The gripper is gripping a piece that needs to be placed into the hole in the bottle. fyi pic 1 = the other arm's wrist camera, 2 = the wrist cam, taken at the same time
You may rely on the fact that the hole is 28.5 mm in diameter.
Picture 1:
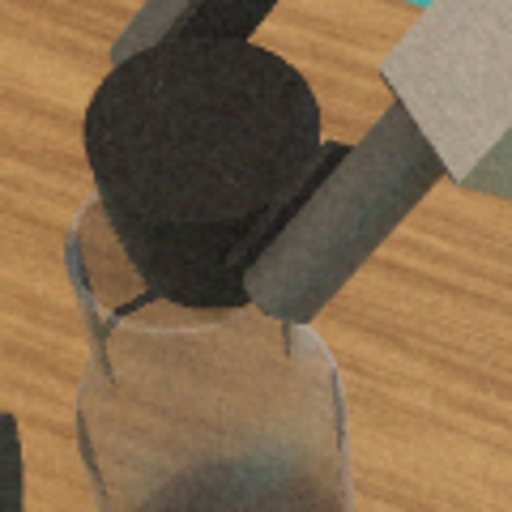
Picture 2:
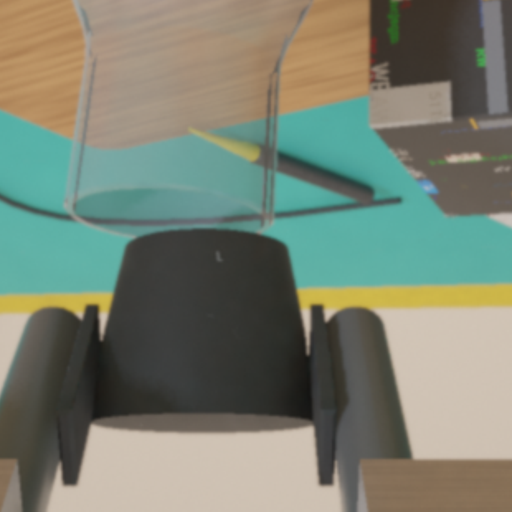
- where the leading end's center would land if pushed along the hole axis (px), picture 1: (219, 262)

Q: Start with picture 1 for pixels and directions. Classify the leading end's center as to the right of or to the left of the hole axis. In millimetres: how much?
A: 5.1 mm right
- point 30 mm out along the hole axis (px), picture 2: (148, 437)
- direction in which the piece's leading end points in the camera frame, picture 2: [0.00, -0.89, 0.46]

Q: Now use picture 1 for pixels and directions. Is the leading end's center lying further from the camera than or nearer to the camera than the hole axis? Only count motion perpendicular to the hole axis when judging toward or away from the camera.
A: nearer
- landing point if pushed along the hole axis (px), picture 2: (209, 213)
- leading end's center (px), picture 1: (214, 237)
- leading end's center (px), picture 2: (206, 250)
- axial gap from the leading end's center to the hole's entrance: 5.4 mm
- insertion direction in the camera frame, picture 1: [0.03, 0.52, 0.85]
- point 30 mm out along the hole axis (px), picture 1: (147, 88)

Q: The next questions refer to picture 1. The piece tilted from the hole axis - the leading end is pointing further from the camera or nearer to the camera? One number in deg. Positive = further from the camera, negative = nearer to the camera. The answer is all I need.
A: 3
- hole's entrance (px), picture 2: (169, 217)
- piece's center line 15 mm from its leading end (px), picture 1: (206, 166)
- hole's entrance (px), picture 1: (176, 241)
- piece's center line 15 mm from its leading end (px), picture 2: (204, 361)

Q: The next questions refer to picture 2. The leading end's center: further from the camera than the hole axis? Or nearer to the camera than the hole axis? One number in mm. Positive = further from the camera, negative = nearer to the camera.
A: -4.0
